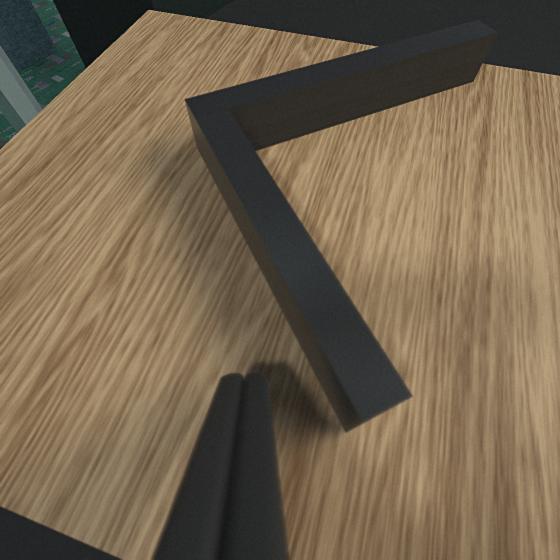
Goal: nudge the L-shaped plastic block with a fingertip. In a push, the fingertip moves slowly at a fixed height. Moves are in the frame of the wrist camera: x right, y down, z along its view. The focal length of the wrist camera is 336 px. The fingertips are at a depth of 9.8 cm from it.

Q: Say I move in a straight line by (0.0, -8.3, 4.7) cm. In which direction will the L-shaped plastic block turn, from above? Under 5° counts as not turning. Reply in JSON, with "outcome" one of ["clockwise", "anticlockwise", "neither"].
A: {"outcome": "neither"}
